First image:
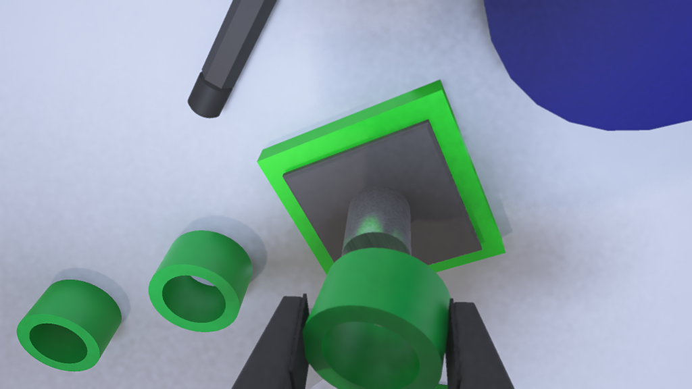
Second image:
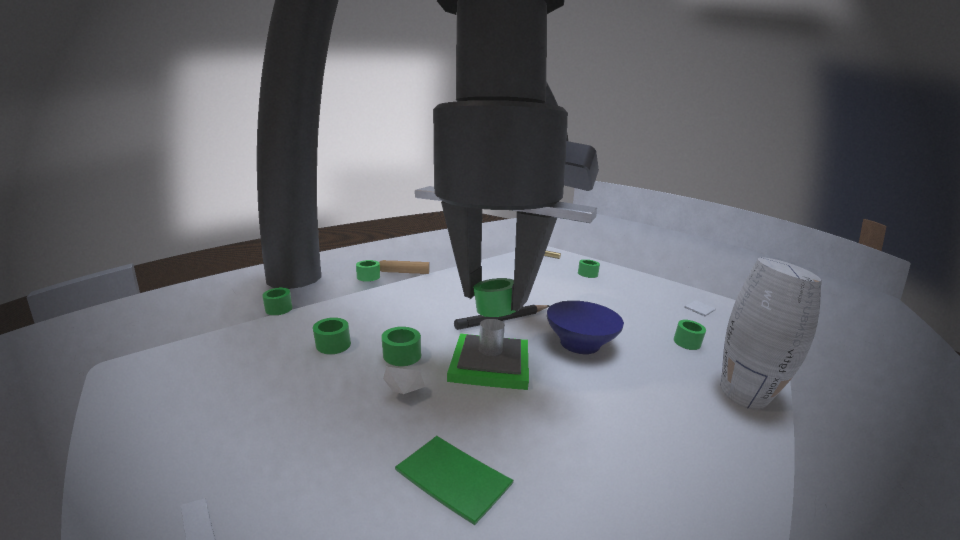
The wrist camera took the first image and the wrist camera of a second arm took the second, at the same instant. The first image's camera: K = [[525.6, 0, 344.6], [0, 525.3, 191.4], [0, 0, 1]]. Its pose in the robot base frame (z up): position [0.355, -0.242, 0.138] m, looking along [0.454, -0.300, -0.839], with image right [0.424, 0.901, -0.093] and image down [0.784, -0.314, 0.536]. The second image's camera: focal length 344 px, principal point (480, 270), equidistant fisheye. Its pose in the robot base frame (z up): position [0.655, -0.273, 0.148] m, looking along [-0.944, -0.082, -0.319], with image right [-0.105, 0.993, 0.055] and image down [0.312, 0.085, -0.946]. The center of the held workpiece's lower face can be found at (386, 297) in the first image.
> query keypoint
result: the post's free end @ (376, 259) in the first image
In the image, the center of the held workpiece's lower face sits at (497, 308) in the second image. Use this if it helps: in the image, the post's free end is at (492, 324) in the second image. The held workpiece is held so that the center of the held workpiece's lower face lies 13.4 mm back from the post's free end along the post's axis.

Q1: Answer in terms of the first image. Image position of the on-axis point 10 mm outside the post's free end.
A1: (374, 286)
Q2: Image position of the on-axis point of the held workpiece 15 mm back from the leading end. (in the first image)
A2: (372, 346)
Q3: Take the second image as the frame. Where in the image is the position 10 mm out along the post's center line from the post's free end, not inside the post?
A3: (493, 311)
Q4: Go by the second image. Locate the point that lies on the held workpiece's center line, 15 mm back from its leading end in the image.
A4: (495, 288)
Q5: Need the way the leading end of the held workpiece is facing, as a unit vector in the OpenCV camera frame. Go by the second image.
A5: [0.11, 0.96, 0.26]
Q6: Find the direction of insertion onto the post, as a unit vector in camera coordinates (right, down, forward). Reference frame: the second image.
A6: [-0.05, 0.95, 0.32]
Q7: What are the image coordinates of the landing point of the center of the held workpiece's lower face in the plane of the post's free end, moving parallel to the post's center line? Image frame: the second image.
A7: (496, 325)
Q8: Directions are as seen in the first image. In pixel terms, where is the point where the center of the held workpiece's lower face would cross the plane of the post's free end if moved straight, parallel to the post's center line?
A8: (388, 260)
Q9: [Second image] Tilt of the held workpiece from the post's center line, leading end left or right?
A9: right
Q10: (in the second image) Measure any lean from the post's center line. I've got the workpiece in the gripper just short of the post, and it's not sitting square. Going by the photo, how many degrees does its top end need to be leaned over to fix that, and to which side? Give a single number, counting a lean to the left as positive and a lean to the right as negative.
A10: -10°
